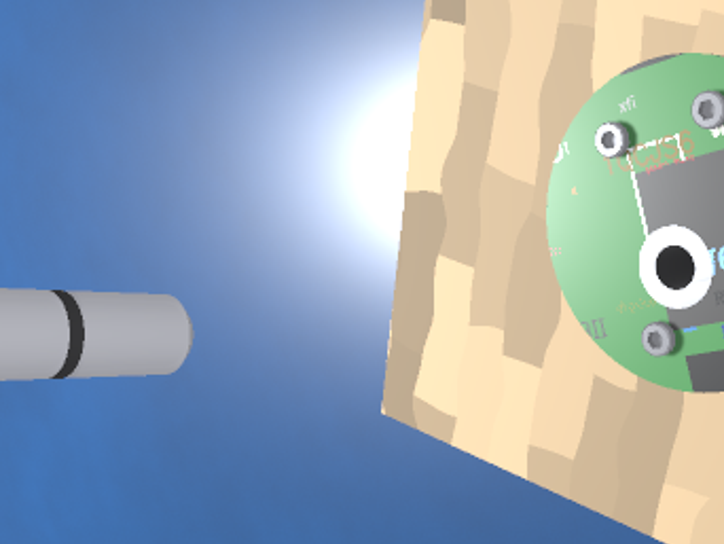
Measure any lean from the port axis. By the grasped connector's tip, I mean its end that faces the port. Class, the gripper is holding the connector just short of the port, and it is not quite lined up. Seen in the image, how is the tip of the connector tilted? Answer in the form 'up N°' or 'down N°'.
down 11°

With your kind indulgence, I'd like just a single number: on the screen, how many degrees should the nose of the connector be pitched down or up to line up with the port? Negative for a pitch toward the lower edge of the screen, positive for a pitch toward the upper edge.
+11°

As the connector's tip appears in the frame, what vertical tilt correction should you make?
Tip tilted up

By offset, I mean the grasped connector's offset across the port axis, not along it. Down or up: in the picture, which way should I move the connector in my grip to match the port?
down

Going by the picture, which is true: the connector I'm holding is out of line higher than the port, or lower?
higher
